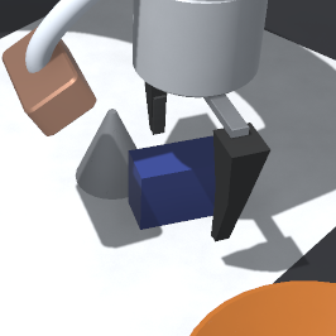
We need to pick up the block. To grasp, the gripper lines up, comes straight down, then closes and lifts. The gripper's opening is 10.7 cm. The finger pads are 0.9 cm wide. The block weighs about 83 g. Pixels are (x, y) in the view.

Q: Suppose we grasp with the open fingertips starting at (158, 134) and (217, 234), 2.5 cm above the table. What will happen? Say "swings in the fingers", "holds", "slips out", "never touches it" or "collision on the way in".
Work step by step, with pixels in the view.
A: Way in: clear.
The fingers overlap it by 2.0 cm from their tips.
Width at the pads: 2.9 cm
Once gripped, the pads press on it head-on.
Weight: about 83 g
Center of mass: (184, 181), 0.1 cm horizontally from the middle of where it's gripped
The pads can hold that.
Answer: holds
